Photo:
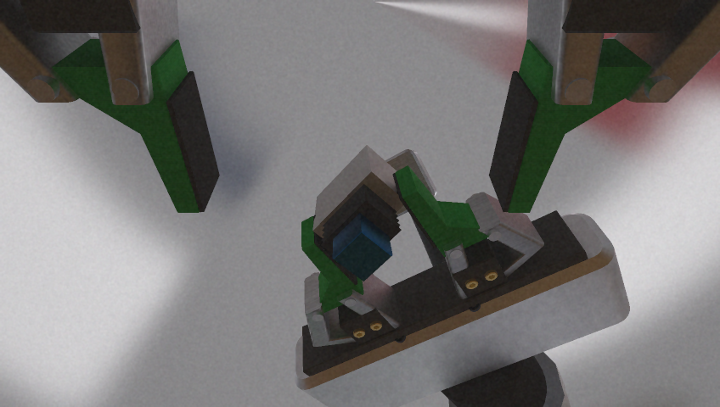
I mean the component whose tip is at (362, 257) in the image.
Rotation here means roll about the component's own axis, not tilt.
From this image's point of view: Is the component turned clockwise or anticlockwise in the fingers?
Anticlockwise
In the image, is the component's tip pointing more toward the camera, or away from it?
Toward
